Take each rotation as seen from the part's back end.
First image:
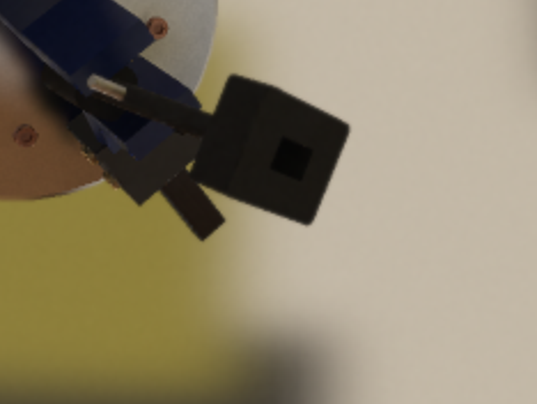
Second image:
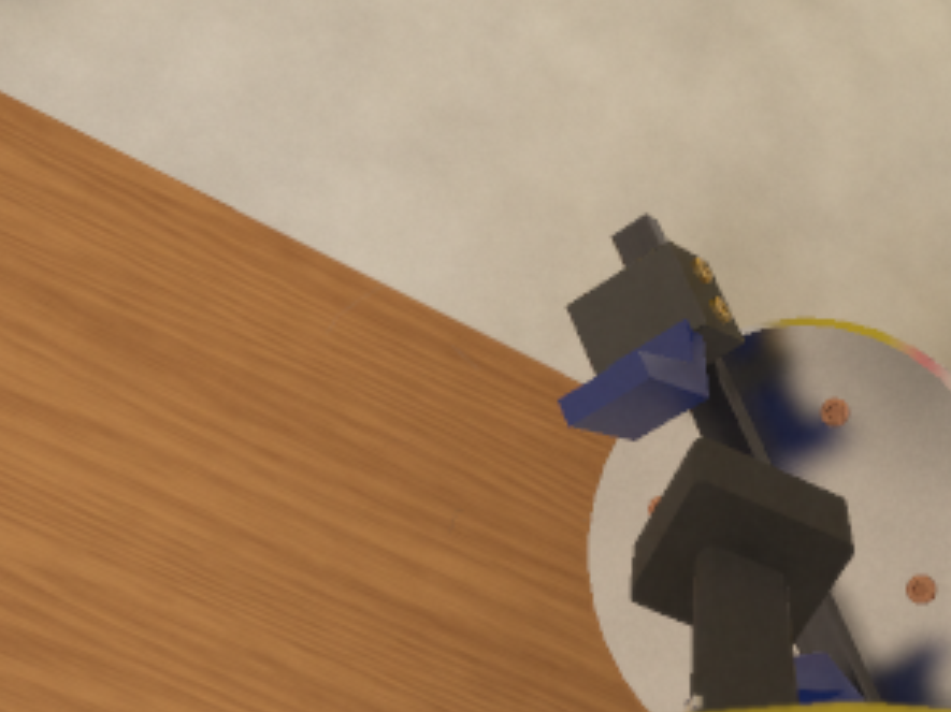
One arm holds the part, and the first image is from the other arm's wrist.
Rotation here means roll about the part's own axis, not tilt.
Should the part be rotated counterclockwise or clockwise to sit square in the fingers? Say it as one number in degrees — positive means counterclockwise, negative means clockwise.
26
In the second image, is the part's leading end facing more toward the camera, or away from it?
Away
